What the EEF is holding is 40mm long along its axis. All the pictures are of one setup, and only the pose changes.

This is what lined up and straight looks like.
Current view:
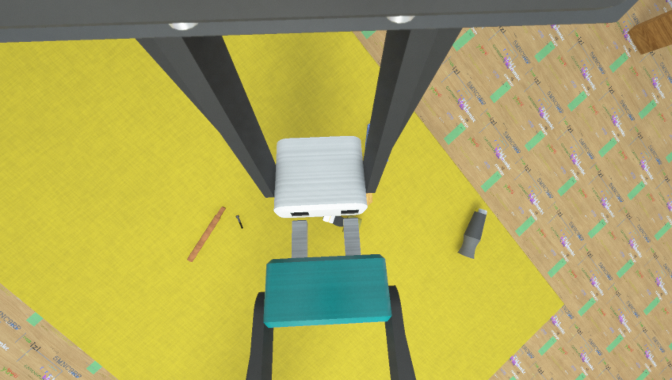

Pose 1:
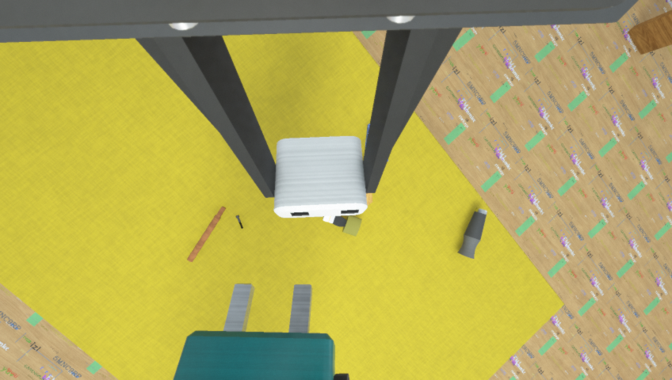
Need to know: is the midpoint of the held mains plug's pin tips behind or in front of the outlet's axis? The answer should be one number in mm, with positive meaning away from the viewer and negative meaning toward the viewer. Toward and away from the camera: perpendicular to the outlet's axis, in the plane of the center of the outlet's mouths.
-4.7

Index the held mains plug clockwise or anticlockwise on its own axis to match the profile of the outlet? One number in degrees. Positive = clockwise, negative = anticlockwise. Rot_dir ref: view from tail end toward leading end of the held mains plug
2

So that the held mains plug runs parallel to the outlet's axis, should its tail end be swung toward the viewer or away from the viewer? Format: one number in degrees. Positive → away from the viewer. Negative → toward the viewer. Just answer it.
14
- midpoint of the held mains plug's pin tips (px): (274, 285)

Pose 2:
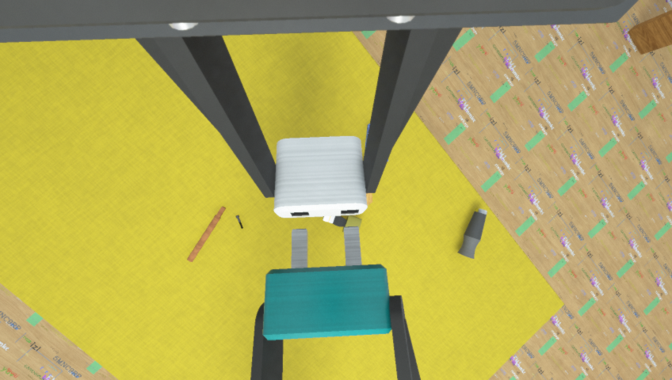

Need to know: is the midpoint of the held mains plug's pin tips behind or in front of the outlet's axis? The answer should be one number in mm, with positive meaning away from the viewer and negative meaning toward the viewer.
-0.1

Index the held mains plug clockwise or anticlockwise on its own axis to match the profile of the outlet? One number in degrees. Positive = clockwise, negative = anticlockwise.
0

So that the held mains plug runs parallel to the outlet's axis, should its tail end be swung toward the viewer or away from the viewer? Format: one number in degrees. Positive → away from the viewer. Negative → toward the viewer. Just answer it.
0
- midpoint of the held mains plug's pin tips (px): (325, 228)

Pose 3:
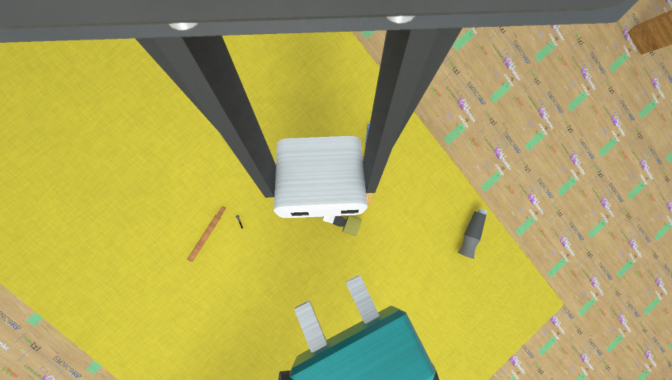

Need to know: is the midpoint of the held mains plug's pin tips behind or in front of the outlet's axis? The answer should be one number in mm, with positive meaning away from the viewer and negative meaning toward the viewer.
0.0

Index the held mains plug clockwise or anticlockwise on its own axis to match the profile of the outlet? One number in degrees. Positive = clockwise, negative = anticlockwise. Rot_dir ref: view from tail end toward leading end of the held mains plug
1

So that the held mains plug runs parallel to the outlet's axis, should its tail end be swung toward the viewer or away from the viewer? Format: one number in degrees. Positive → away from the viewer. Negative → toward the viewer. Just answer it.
-4
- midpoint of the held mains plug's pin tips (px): (327, 290)

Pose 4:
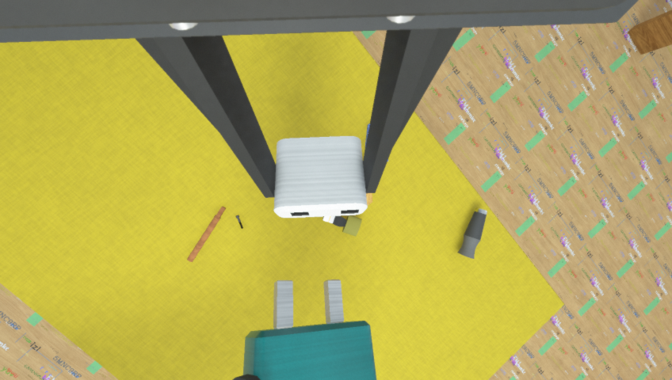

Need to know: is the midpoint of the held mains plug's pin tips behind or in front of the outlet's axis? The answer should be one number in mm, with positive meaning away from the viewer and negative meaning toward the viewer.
4.7

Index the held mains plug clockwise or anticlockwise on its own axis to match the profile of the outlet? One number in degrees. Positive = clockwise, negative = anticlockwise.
-30

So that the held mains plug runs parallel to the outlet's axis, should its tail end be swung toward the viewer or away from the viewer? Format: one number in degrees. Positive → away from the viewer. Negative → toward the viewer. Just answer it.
3
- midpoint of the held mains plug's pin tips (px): (308, 280)

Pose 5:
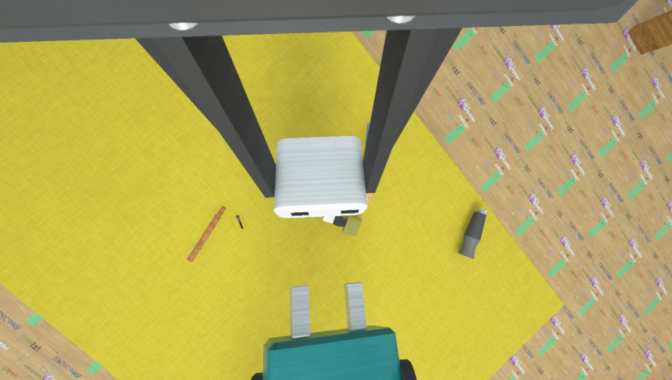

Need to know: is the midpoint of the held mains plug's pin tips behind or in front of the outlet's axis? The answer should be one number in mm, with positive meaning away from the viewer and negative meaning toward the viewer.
-2.1

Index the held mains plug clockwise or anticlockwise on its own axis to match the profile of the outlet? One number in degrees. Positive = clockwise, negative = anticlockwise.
-19

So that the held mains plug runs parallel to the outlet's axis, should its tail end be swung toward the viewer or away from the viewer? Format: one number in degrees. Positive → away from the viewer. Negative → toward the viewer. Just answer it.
0
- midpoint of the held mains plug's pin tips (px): (326, 284)
